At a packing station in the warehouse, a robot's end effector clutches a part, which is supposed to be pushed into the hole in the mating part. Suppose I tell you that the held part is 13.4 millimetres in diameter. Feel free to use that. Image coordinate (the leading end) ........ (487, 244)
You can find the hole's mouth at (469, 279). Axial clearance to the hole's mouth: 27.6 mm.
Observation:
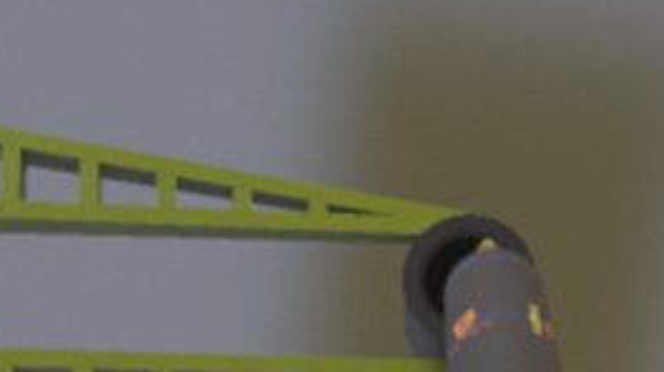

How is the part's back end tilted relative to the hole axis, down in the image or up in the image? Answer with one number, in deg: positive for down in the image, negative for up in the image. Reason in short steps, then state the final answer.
Leading end at (487, 244)
50 mm back along its center line: (503, 362)
If it were straight, that would be at (503, 147)
The difference has a component of 202.5 px down in the image
At about 8.22 px/mm, that's 202.5 / 8.22 = 24.6 mm
Its back end leans asin(24.6 / 50) = 29° that way, so its leading end points up in the image
=> 29
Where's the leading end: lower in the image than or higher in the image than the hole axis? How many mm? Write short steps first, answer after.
Leading end at (487, 244), hole at (469, 279)
Gap along the axis ≈ 27.6 mm
Pushed straight in, it lands at (481, 283)
Its miss has a component of 4.1 px down in the image
Scale that way ≈ 6.03 px/mm
Offset = 4.1 / 6.03 = 0.7 mm
=> 0.7 mm lower
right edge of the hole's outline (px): (514, 279)
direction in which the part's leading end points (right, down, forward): [-0.01, -0.36, 0.93]
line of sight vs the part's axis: 16 degrees
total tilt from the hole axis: 29 degrees
